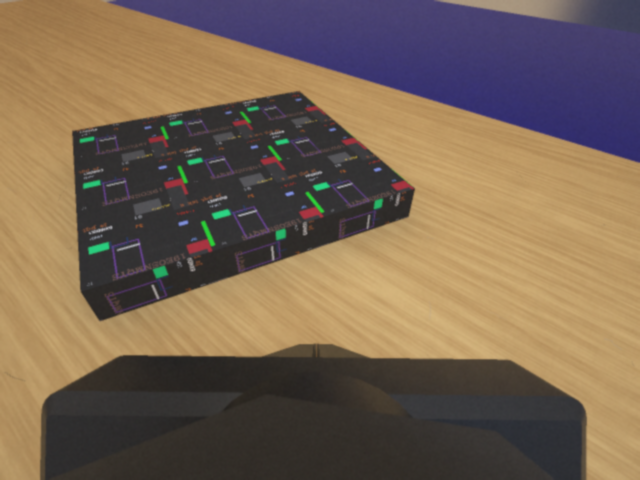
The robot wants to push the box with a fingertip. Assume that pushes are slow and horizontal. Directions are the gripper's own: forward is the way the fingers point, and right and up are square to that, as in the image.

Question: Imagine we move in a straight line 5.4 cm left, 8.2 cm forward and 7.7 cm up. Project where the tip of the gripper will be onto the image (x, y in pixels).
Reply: (236, 197)

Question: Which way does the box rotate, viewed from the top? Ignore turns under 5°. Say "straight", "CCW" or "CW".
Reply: straight
